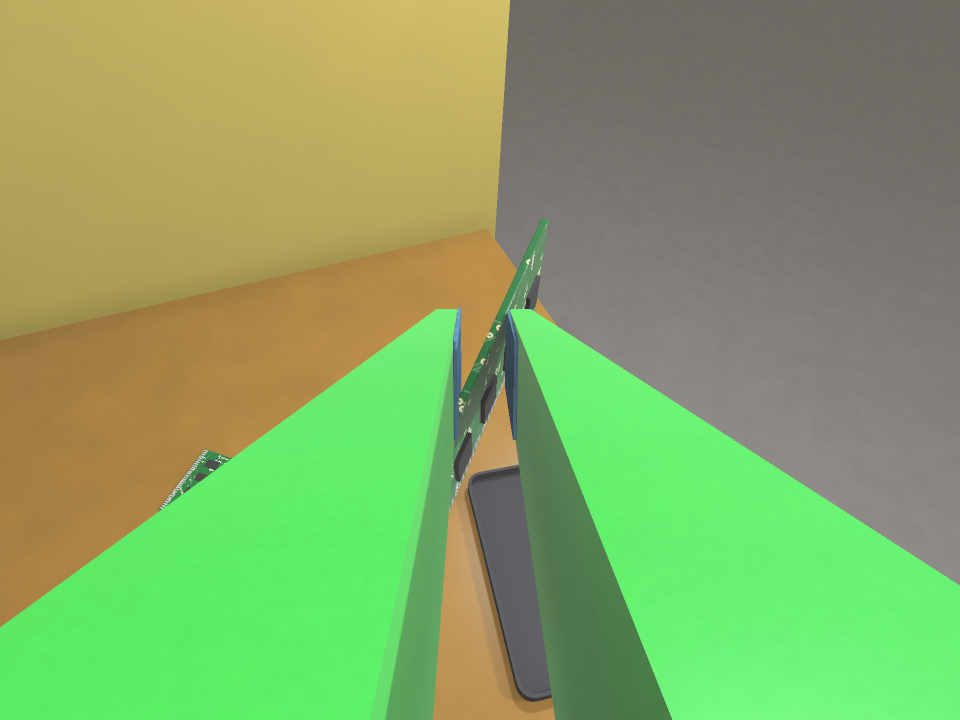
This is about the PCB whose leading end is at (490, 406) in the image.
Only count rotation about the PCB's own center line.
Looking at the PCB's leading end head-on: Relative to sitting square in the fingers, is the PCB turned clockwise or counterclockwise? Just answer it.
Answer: counterclockwise
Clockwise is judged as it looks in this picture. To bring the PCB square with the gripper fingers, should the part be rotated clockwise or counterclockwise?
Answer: counterclockwise
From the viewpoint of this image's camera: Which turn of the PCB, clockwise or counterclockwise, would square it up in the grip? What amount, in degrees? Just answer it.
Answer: counterclockwise, 22 deg
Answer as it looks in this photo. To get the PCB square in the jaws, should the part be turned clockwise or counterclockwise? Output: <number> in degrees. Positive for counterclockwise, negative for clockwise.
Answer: 22
